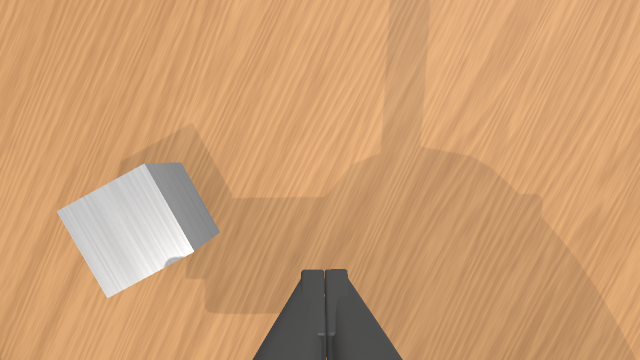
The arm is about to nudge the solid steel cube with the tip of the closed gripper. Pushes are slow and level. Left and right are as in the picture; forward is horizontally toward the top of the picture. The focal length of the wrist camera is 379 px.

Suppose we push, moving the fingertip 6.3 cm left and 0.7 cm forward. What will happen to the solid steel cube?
It slides, and turns clockwise by about 25° (seen from above).

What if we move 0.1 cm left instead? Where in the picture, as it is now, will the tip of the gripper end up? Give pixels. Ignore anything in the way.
[322, 287]

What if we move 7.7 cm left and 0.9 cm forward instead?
[105, 261]

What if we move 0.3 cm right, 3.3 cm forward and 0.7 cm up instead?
[335, 197]
